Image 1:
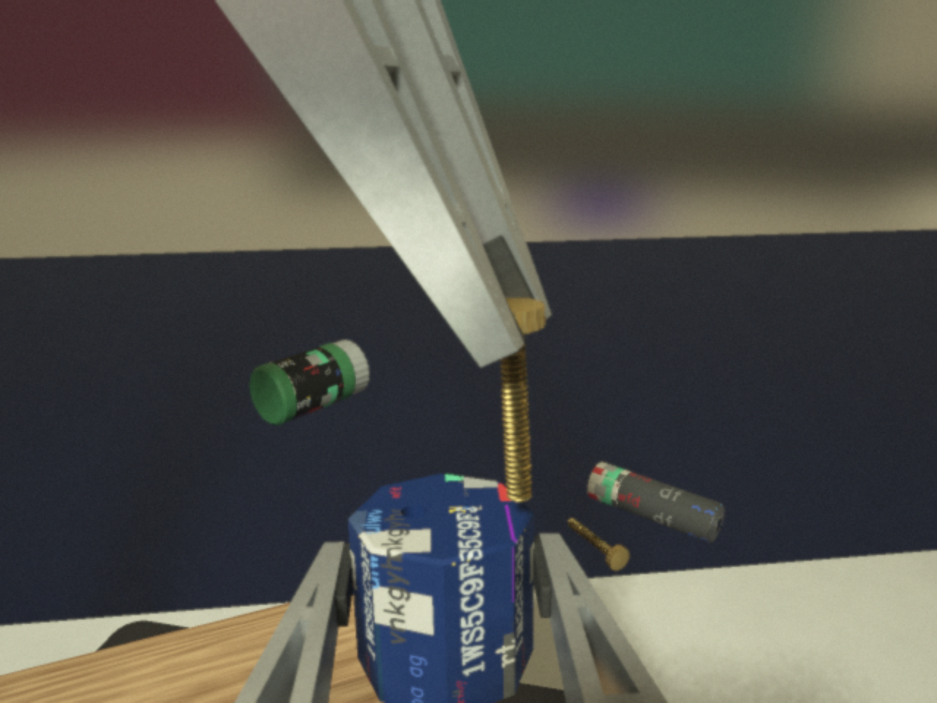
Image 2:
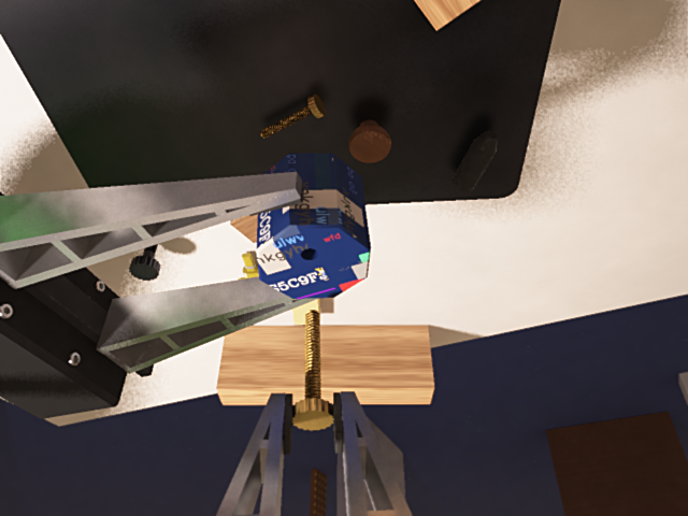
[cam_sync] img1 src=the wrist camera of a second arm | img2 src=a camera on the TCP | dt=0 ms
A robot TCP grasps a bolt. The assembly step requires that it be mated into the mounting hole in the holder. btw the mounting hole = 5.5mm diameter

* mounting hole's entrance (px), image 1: x=414, y=511
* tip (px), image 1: x=519, y=496
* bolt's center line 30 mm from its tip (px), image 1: x=512, y=348
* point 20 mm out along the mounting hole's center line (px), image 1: x=410, y=419
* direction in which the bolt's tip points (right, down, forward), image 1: [0.06, 0.95, 0.29]
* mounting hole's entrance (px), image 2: x=309, y=254
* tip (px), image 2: x=312, y=313
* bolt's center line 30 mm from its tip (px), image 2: x=313, y=395
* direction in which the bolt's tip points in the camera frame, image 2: [-0.04, -0.73, 0.68]
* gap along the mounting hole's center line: 6.4 mm
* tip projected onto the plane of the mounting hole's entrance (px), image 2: x=311, y=298
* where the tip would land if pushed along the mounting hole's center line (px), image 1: x=519, y=526

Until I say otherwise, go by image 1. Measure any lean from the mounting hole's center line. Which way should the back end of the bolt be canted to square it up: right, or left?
It should be canted right.

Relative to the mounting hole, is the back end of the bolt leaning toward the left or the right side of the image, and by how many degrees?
Toward the left side, 2 degrees

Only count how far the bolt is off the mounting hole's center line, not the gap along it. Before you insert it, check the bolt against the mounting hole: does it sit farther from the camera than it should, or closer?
Closer

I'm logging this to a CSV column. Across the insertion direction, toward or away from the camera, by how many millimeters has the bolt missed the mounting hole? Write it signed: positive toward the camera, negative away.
7.0

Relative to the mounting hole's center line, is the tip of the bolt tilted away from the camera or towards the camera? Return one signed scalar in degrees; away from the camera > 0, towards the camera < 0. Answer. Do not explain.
1

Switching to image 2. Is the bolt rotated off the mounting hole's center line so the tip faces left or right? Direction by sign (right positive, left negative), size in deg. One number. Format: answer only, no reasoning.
2
